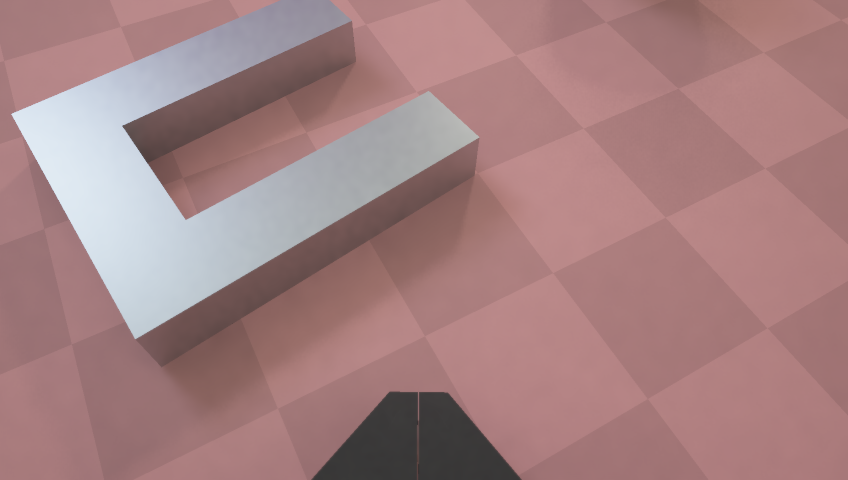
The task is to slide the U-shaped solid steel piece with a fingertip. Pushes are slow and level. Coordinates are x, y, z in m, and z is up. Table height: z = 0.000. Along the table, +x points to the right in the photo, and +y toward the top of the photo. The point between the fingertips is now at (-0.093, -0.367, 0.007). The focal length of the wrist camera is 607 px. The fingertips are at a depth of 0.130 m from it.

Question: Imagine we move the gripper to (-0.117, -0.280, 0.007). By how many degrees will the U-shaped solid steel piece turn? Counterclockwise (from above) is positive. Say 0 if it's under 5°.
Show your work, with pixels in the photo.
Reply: The push goes from (418, 401) to (338, 110).
In the photo, it goes mostly up.
The center of mass is at (230, 155).
The push's line passes right of the center of mass.
Pushing up, right of the center of mass, turns it counterclockwise.
Answer: 33

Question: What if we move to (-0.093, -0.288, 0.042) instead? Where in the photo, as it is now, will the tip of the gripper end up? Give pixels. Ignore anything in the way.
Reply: (420, 25)

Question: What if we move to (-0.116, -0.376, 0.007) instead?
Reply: (306, 444)
